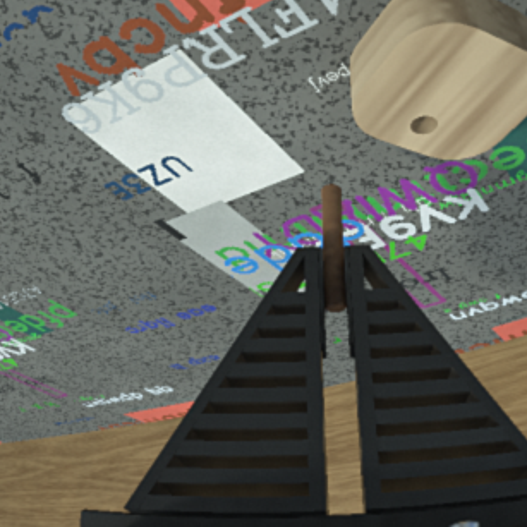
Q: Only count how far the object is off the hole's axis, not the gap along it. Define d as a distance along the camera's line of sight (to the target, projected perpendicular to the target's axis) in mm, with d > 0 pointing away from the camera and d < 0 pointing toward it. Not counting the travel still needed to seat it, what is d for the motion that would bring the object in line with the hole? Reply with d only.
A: -8

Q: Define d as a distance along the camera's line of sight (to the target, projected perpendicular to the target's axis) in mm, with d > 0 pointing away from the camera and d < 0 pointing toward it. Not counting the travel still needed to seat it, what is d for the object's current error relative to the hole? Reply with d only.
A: 8

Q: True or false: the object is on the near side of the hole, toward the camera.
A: False

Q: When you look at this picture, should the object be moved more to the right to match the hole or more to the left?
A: right
